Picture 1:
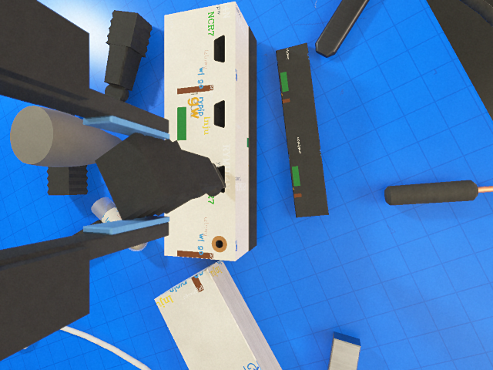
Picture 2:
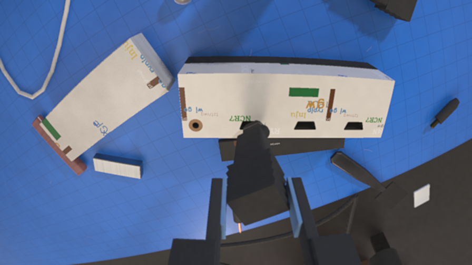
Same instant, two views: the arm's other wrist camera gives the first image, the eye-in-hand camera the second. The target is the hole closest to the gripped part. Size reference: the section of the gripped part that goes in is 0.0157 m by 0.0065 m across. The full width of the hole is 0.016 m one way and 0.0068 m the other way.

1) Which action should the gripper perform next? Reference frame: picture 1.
Roll the gripped part 28° clockwise, as seen from its rear end. Shift the gripped part 0.1 cm toward the bottom of the picture. Then slide it straight in.
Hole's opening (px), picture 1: (219, 179)
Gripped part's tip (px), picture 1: (218, 177)
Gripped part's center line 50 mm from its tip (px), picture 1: (171, 177)
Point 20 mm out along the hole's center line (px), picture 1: (204, 178)
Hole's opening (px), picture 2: (251, 125)
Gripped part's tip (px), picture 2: (252, 124)
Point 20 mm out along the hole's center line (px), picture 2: (253, 140)
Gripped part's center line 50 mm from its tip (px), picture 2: (256, 170)
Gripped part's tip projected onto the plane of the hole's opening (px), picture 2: (252, 124)
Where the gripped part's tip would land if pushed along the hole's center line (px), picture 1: (218, 177)

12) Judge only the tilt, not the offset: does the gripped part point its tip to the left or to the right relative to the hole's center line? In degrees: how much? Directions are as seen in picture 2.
Right, 1°
